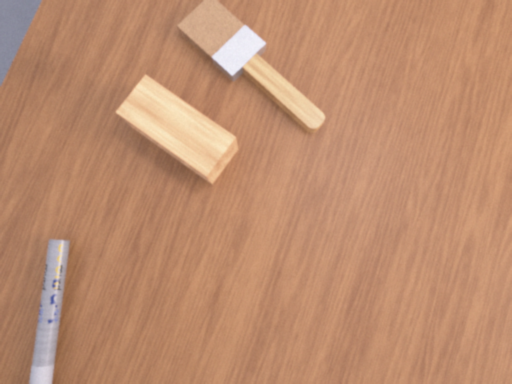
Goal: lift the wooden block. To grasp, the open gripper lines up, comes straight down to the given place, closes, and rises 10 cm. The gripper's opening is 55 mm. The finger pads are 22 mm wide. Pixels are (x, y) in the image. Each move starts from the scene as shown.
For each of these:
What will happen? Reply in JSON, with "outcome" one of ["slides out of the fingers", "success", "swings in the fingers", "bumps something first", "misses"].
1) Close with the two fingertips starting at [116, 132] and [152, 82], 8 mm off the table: {"outcome": "success"}
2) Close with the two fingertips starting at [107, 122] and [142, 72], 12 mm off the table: {"outcome": "misses"}
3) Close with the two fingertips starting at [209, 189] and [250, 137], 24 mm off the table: {"outcome": "success"}
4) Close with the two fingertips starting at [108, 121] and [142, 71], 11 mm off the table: {"outcome": "misses"}
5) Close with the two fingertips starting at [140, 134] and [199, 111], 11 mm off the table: {"outcome": "bumps something first"}
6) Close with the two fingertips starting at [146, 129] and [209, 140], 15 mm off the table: {"outcome": "bumps something first"}
